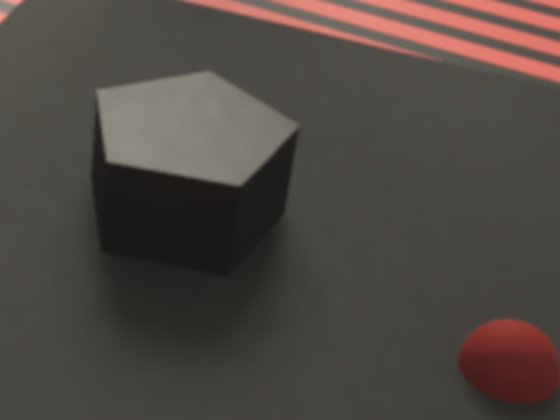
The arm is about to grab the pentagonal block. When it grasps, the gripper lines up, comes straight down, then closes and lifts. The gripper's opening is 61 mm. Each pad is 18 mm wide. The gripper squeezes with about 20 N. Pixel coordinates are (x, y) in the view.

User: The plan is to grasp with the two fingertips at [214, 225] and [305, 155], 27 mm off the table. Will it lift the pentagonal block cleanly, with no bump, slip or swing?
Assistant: Yes.
